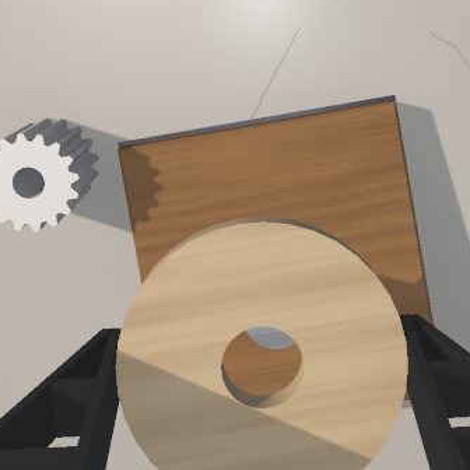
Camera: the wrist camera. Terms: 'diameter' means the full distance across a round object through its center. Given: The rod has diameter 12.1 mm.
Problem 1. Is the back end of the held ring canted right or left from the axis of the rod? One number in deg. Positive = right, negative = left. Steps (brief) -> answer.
Leading end at (262, 355)
10 mm back along its center line: (263, 380)
If it were straight, that would be at (261, 380)
The difference has a component of 1.7 px right
At about 6.4 px/mm, that's 1.7 / 6.4 = 0.3 mm
Its back end leans asin(0.3 / 10) = 2° that way, so its leading end points left
Answer: 2
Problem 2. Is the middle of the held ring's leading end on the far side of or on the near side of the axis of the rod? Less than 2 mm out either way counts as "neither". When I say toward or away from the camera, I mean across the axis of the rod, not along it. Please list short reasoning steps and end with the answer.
Leading end at (262, 355), rod at (275, 316)
Gap along the axis ≈ 9.7 mm
Pushed straight on, it lands at (262, 335)
Its miss has a component of 19.6 px to the far side
Scale that way ≈ 5.43 px/mm
Offset = 19.6 / 5.43 = 3.6 mm
Answer: far side
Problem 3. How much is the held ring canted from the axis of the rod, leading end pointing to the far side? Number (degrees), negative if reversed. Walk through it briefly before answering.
If it were straight, the held ring would be seen about 21° from end-on
It's seen about 21° from end-on
Its back end leans 21 - 21 = 0°
Answer: 0
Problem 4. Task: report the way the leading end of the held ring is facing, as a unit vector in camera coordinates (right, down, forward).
[-0.03, -0.03, 1.00]
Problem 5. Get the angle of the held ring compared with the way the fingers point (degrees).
17°
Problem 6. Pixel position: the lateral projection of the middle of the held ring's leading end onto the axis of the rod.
(276, 335)
